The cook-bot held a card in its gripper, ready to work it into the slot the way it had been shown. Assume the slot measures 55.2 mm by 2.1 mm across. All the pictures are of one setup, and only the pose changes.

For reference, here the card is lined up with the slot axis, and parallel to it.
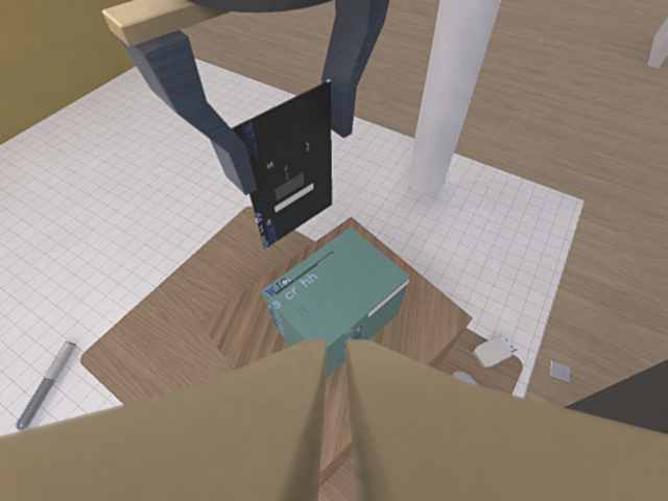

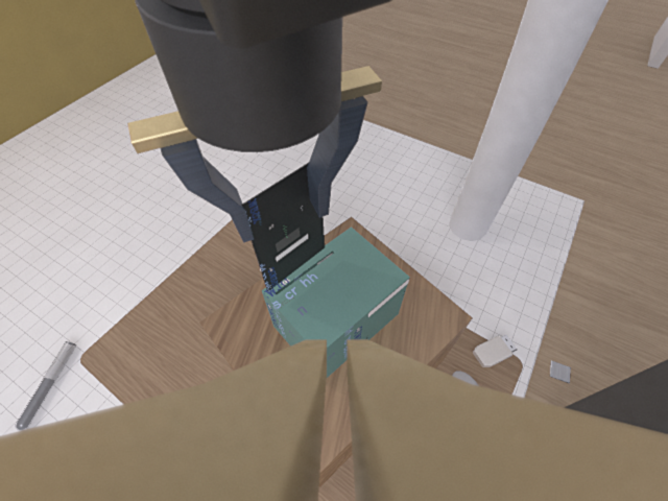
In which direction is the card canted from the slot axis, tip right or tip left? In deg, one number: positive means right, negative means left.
0

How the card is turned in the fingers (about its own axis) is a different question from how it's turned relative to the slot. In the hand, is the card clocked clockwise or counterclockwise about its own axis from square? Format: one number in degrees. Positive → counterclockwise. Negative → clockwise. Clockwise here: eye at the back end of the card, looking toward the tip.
21

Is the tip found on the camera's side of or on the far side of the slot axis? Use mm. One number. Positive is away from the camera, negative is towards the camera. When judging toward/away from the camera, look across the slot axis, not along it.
-2.6
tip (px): (297,268)

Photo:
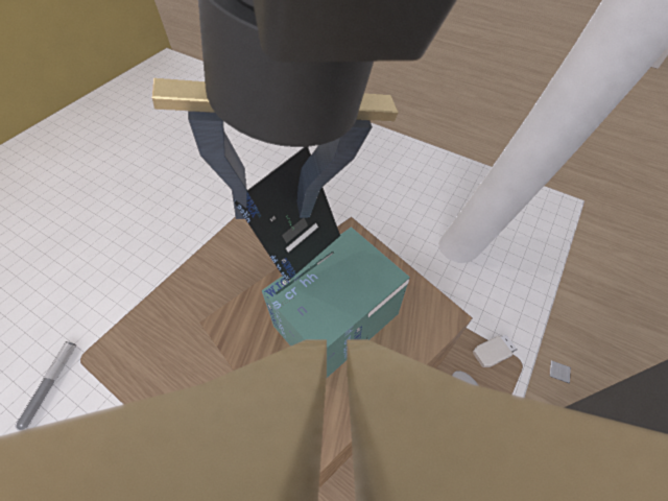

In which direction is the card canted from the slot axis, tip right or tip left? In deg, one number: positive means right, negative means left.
13

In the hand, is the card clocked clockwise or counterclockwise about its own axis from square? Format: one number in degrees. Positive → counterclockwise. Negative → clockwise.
28

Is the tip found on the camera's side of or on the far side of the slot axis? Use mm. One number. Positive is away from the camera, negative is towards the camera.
6.3
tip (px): (314,258)

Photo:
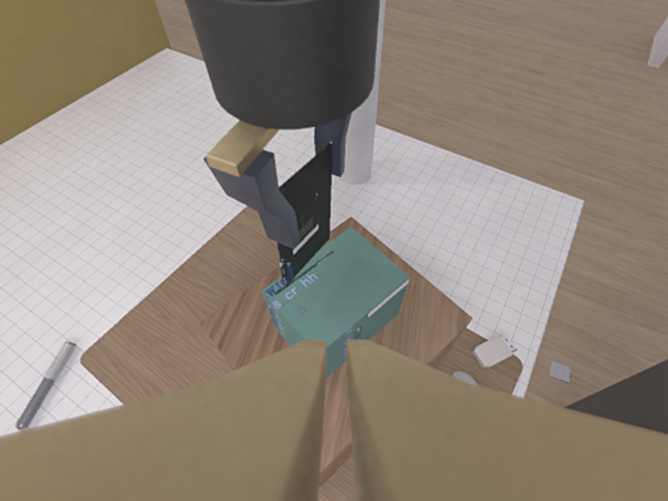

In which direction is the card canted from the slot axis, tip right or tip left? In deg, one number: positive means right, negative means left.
-2

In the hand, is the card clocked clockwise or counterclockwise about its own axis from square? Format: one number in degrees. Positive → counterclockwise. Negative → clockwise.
-9

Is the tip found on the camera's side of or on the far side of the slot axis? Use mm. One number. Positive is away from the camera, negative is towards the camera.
-1.5
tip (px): (307,262)

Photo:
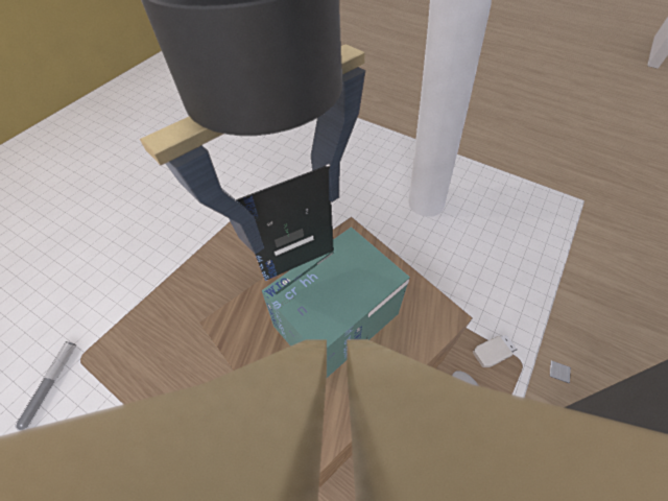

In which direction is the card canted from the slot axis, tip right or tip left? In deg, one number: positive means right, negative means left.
1

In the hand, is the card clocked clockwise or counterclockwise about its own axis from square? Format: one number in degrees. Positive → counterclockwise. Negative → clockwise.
-15

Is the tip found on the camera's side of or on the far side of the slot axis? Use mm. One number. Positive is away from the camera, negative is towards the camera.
-1.1
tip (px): (300,265)

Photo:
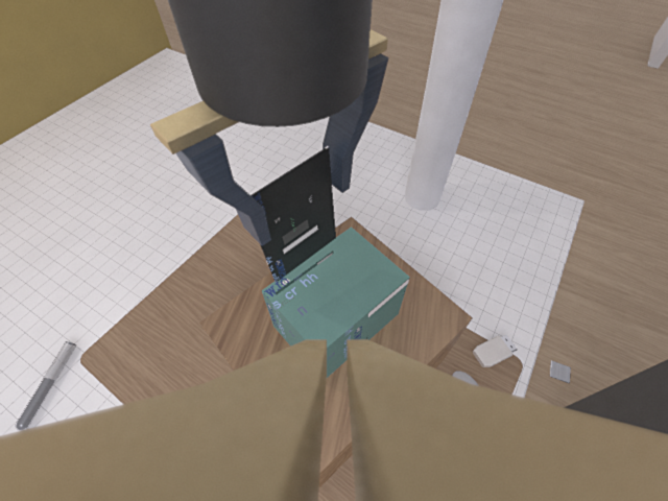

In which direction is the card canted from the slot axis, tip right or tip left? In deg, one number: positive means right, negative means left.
3

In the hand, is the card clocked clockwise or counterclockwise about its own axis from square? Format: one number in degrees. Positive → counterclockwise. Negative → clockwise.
-1

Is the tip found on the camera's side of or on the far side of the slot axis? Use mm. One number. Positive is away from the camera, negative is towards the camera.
-3.0
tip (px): (306,259)

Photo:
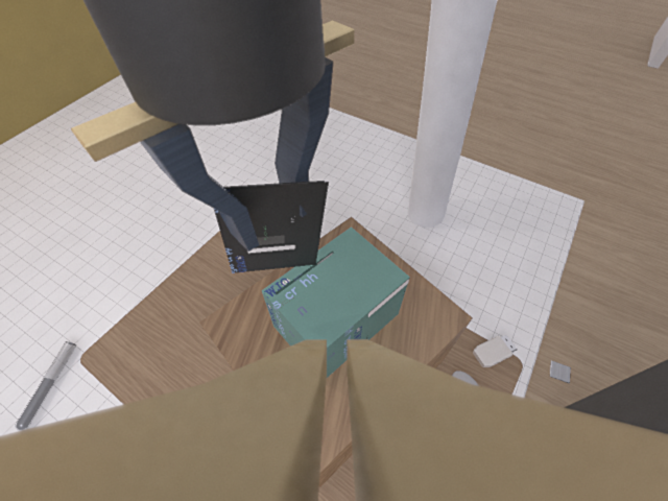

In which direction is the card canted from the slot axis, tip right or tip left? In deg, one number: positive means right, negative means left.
-5

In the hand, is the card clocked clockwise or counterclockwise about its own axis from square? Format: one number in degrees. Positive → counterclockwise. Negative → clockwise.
-32

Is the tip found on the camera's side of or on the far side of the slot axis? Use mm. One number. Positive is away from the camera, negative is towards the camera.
-13.0
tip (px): (274,268)
